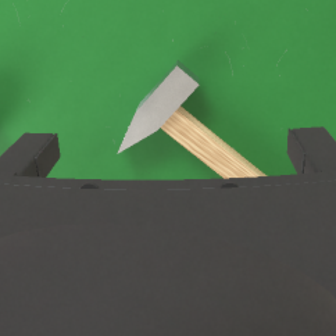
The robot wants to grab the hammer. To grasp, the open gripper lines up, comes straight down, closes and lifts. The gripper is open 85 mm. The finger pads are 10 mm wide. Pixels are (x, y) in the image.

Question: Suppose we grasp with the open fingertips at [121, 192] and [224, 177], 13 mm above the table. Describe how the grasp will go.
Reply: A finger hits the hammer on the way in.
